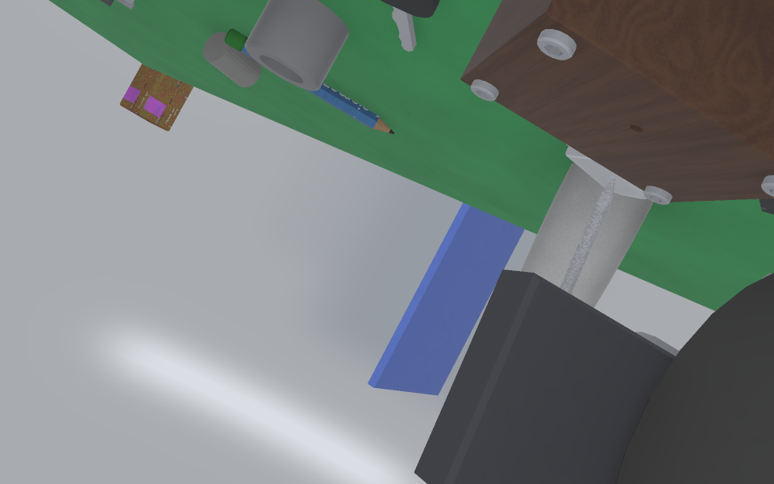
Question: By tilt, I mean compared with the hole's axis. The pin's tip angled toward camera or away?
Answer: toward

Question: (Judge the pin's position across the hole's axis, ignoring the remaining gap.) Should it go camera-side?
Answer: No.

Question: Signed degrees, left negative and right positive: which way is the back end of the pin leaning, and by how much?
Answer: +3.9°
